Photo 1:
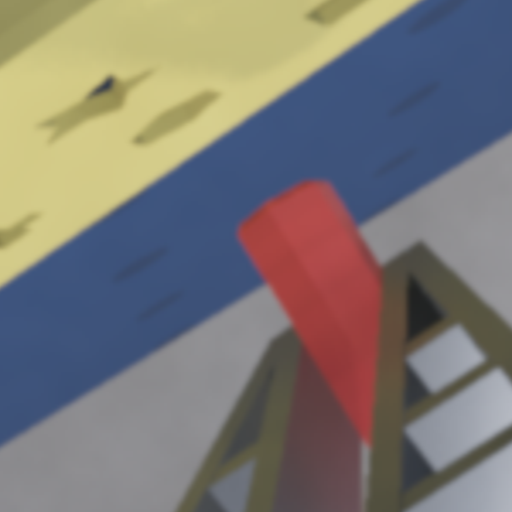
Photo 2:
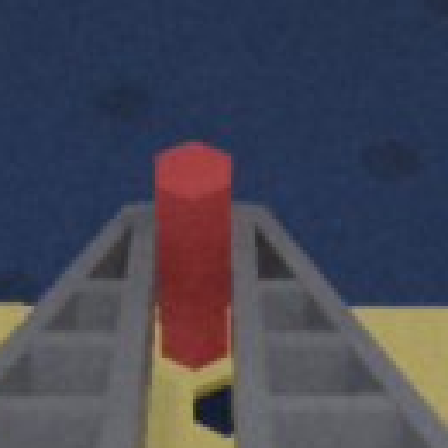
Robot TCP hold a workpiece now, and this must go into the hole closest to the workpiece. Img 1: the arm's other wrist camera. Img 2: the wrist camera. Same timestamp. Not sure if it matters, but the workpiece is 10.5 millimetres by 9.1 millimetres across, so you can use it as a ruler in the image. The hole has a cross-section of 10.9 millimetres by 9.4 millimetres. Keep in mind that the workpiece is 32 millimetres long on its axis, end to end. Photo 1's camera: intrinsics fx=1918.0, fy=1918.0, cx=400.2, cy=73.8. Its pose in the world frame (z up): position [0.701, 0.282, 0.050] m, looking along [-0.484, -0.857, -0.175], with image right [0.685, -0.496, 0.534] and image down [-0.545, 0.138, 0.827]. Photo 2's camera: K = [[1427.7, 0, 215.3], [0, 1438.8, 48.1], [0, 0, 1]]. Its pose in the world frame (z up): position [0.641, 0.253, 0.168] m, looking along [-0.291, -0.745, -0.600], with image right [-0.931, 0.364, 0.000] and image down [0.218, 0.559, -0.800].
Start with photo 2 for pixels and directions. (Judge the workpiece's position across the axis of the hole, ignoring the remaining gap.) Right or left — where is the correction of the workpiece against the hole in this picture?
Right
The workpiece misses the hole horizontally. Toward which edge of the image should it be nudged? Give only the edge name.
right
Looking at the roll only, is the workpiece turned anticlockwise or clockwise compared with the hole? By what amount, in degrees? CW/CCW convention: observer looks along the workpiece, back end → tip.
Anticlockwise, 1 degree
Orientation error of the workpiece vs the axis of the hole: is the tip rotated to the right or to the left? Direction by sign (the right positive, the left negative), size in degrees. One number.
0
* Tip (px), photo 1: (279, 202)
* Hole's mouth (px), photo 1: (176, 118)
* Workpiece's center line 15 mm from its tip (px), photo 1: (362, 335)
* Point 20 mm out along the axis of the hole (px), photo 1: (283, 291)
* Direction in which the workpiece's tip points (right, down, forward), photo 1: [-0.53, -0.83, 0.18]
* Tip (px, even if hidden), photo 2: (195, 344)
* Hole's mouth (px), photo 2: (226, 405)
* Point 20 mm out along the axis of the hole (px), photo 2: (227, 305)
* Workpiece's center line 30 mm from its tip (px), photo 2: (193, 175)
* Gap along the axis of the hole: 13 mm
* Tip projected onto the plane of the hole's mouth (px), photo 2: (195, 405)
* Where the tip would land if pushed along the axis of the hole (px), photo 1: (211, 93)
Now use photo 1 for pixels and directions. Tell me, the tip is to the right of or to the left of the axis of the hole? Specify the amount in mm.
Right, 4 mm
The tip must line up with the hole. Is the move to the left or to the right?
Left
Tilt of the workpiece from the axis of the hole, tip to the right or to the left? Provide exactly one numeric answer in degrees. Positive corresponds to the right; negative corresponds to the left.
0
